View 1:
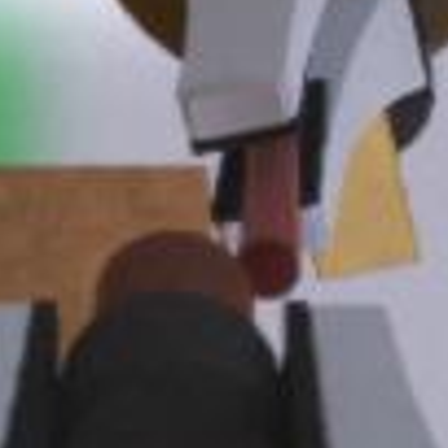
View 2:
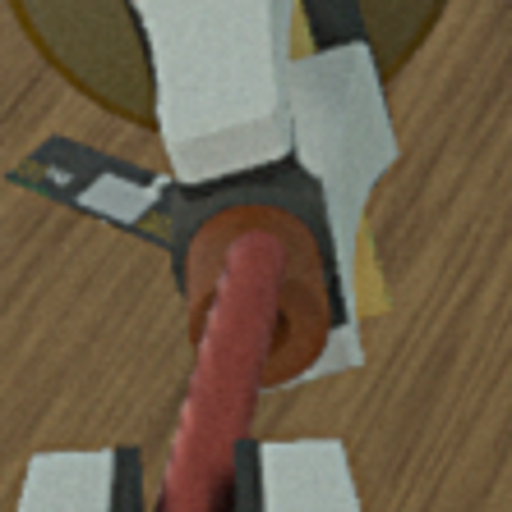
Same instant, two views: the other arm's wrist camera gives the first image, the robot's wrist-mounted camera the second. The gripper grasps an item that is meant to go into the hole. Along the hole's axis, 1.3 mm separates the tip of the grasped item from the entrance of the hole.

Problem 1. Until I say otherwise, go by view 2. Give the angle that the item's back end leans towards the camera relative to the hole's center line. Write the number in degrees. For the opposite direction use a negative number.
1
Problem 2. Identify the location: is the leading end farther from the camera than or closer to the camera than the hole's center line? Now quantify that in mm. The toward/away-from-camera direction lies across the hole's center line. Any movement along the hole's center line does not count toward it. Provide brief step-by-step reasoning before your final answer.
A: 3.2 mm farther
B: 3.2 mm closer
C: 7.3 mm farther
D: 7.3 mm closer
View 2: leading end at (257,259), hole at (259,330)
View 1: leading end at (268,269), hole at (174,299)
Let g be the gap along the axis, d the offset away from view 2's camera, and s the offset to the right in view 2
s ≈ 0.4 mm
In view 2 it looks -5.8 mm out along the axis: 0.48 g + 0.88 d = -5.8
In view 1 it looks 2.5 mm out along the axis: 0.45 g - 0.21 d + 0.87 s = 2.5
Solving: g = 1.4 mm, d = -7.3 mm
So: D
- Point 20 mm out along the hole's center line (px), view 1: (177,196)
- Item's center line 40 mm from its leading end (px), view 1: (273,150)
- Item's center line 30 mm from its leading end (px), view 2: (209,451)
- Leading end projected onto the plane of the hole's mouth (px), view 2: (257,252)
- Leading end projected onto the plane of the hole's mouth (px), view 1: (268,276)
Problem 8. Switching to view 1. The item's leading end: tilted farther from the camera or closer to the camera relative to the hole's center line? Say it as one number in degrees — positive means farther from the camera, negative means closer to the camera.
-8
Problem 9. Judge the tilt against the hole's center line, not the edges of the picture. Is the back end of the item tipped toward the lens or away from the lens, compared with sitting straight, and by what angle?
Away from the lens, 8°
